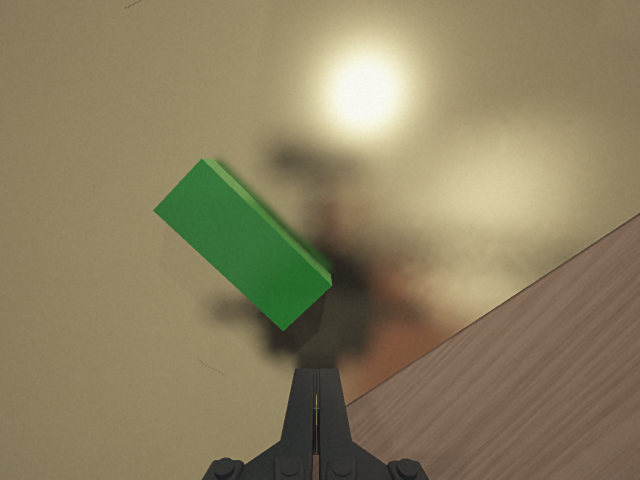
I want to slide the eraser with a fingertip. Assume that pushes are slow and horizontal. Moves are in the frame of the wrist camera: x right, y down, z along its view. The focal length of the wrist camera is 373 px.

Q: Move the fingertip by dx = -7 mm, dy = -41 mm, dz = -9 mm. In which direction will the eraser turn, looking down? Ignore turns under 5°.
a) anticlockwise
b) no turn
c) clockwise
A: a

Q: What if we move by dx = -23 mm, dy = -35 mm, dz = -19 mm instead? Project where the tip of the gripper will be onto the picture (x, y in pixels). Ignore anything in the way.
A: (237, 295)
